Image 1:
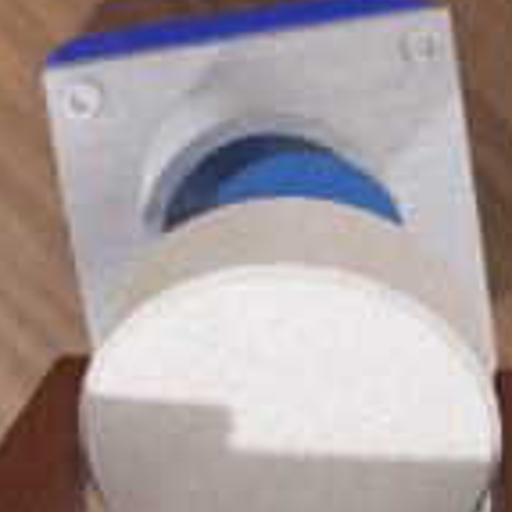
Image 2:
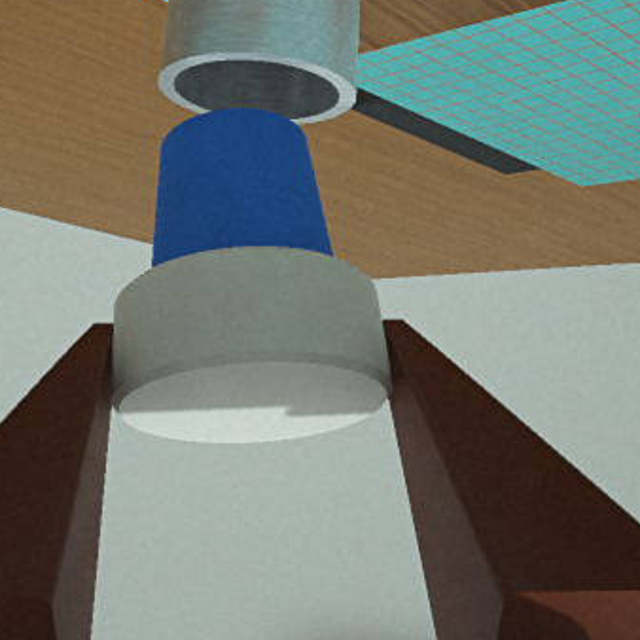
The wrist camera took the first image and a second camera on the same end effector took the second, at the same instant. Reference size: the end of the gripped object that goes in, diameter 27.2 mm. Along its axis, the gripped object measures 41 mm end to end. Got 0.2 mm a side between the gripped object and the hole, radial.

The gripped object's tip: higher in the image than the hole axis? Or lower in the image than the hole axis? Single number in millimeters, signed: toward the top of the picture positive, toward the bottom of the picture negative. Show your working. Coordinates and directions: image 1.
Leading end at (304, 246), hole at (272, 242)
Gap along the axis ≈ 9.8 mm
Pushed straight in, it lands at (294, 230)
Its miss has a component of 12.0 px toward the top of the picture
Scale that way ≈ 7.81 px/mm
Offset = 12.0 / 7.81 = 1.5 mm
So: +1.5
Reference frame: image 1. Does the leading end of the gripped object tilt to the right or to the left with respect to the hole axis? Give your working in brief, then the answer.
Leading end at (304, 246)
30 mm back along its center line: (292, 388)
If it were straight, that would be at (341, 313)
The difference has a component of 48.3 px to the left
At about 10.45 px/mm, that's 48.3 / 10.45 = 4.6 mm
Its tail end leans asin(4.6 / 30) = 9° that way, so its leading end points to the right
So: right
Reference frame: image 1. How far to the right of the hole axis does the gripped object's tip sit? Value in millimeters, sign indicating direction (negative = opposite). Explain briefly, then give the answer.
Leading end at (304, 246), hole at (272, 242)
Gap along the axis ≈ 9.8 mm
Pushed straight in, it lands at (294, 230)
Its miss has a component of 22.5 px to the right
Scale that way ≈ 7.97 px/mm
Offset = 22.5 / 7.97 = 2.8 mm
So: +2.8
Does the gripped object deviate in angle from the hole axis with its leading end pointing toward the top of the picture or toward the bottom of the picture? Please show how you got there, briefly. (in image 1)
Leading end at (304, 246)
30 mm back along its center line: (292, 388)
If it were straight, that would be at (341, 313)
The difference has a component of 77.4 px toward the bottom of the picture
At about 9.96 px/mm, that's 77.4 / 9.96 = 7.8 mm
Its tail end leans asin(7.8 / 30) = 15° that way, so its leading end points toward the top of the picture
So: up
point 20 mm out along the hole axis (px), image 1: (289, 280)
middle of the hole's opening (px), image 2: (255, 92)
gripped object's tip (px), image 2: (233, 150)
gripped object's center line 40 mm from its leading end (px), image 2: (251, 400)
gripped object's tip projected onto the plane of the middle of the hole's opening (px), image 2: (239, 94)
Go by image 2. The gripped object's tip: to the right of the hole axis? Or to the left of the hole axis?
left
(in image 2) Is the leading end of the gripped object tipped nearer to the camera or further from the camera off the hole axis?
further
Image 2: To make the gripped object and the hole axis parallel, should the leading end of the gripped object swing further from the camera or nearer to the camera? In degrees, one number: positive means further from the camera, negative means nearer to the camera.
-15
